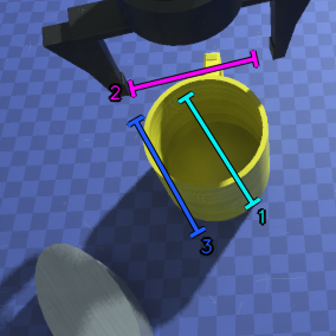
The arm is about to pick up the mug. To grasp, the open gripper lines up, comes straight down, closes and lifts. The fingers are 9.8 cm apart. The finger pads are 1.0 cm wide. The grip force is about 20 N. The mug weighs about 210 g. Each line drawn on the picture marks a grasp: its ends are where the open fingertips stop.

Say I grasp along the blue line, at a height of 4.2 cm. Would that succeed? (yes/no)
no
